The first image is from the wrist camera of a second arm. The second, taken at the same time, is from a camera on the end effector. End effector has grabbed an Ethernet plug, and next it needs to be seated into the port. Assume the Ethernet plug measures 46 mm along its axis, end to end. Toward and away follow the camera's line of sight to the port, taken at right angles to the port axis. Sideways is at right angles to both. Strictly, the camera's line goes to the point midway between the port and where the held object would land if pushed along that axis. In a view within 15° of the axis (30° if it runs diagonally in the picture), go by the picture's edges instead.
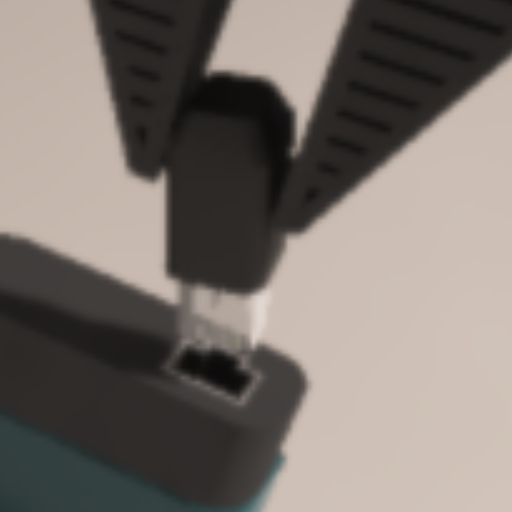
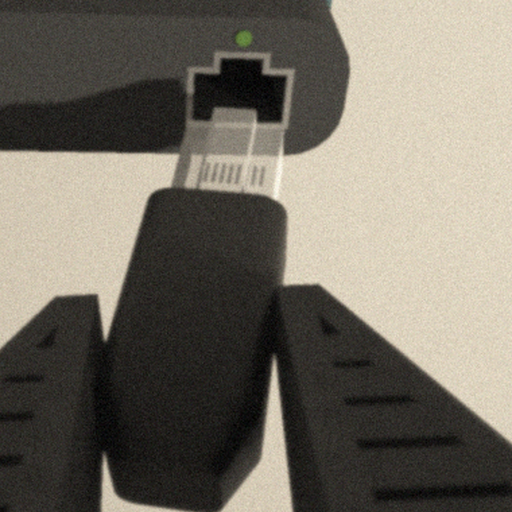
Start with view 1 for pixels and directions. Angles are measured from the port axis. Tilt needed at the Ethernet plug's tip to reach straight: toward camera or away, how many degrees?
Toward, 9°

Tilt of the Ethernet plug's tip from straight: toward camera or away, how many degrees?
Away, 9°

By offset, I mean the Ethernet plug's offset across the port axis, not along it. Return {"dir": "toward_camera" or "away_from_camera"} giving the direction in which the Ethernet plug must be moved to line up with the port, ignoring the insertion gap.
{"dir": "away_from_camera"}

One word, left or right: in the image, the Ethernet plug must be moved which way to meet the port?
right

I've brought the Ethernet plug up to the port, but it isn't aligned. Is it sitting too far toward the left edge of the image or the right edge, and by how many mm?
The left edge, 1.1 mm

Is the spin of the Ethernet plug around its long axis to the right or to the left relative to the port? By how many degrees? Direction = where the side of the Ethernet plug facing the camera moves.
Right, 4 degrees
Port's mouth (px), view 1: (212, 372)
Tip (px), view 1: (221, 330)
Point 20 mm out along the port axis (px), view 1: (251, 273)
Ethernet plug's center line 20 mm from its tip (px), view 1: (226, 234)
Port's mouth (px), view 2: (239, 98)
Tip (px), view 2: (236, 142)
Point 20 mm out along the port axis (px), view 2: (251, 182)
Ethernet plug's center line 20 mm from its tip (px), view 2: (211, 264)
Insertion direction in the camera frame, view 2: [-0.02, -0.59, 0.81]
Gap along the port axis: 9.2 mm
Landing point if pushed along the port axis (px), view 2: (231, 106)
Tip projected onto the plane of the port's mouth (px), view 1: (204, 374)
